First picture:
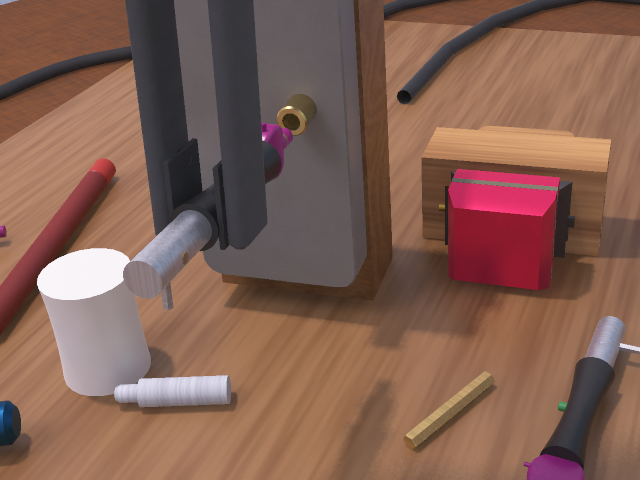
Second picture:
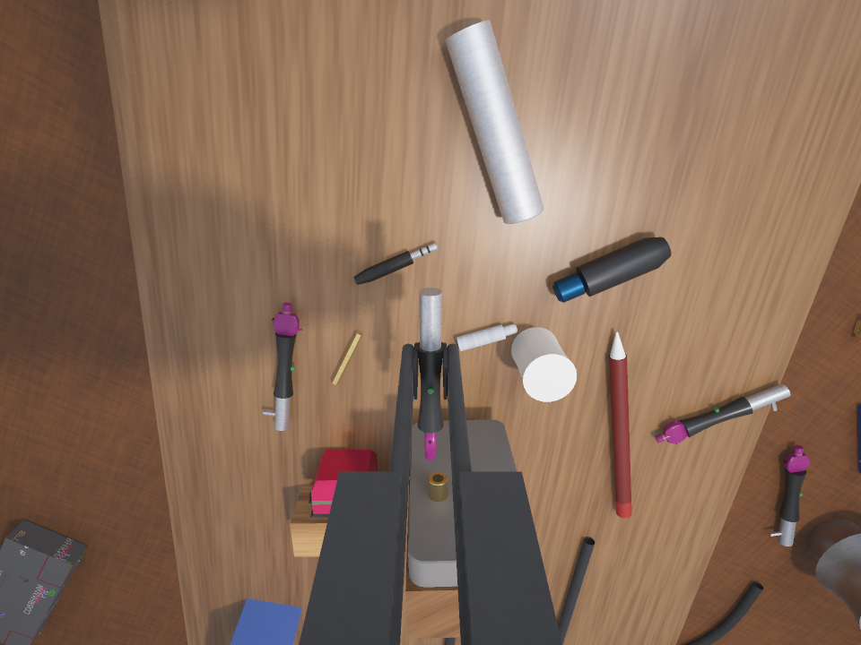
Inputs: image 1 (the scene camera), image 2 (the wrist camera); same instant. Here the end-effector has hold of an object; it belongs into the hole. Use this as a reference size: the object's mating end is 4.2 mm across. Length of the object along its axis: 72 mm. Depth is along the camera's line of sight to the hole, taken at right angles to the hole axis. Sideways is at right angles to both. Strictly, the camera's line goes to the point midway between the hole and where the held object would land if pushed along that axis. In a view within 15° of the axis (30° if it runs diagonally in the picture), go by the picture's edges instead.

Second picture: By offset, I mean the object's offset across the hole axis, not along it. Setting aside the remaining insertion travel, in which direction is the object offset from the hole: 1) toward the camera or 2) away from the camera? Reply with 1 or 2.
1
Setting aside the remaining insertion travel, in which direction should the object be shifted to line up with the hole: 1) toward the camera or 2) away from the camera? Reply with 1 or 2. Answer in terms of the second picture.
2
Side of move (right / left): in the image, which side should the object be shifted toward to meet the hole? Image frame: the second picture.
Right
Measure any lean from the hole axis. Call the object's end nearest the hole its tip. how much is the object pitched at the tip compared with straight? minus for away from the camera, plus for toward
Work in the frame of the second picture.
-4°
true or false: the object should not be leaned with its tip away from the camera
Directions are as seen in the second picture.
true
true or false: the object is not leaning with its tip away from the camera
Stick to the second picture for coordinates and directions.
false
